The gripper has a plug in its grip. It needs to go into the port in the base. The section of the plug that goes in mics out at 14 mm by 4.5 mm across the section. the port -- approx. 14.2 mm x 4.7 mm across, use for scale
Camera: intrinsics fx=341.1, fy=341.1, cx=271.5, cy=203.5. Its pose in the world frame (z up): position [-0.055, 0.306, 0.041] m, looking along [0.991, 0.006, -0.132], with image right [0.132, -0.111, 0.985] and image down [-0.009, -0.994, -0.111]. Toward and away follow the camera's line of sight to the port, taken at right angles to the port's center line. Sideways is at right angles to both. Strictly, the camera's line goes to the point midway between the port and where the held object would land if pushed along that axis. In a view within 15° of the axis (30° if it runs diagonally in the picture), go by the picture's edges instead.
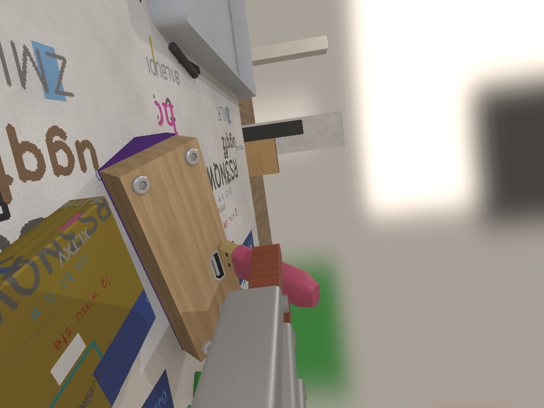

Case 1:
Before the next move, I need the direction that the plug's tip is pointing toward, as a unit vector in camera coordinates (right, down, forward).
[-0.80, -0.25, 0.54]
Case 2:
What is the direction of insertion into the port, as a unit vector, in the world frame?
[0.47, 0.29, -0.83]
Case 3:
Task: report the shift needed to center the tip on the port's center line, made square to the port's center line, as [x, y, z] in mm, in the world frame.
[0.2, -6.7, -2.2]
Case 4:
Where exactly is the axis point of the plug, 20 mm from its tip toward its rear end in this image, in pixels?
(258,269)
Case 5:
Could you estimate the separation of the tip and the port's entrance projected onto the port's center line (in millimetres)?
2.9
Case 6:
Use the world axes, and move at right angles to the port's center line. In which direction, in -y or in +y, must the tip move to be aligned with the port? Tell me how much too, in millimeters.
6.7 mm -y
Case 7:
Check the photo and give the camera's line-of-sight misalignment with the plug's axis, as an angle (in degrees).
53
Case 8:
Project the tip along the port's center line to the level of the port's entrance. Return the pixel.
(220,251)
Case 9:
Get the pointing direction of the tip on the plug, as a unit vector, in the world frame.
[0.44, 0.35, -0.83]
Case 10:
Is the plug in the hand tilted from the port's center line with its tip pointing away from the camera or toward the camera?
Toward
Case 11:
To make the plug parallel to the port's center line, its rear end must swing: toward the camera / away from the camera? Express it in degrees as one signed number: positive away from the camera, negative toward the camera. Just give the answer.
-3
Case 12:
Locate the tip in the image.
(224,253)
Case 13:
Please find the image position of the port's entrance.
(217,266)
